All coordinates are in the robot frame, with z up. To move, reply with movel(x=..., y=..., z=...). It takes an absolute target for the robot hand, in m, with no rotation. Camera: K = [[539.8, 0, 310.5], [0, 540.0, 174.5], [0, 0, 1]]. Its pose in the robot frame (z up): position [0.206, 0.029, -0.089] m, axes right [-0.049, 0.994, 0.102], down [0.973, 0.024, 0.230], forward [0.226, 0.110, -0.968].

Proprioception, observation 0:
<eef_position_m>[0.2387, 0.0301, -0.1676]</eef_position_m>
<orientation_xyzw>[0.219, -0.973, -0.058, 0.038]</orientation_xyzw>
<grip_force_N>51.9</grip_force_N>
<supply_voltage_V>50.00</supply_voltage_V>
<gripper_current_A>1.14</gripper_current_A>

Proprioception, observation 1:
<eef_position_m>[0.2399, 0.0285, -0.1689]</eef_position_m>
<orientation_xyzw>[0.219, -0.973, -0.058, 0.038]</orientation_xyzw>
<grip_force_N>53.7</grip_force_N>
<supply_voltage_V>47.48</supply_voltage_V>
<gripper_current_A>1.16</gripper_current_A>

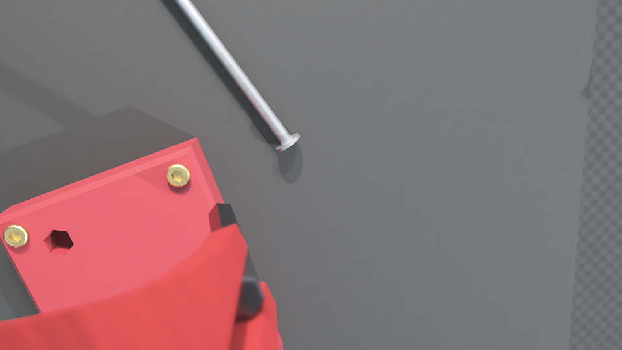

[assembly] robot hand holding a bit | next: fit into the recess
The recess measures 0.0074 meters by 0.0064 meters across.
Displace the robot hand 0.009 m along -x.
movel(x=0.2309, y=0.0285, z=-0.1689)
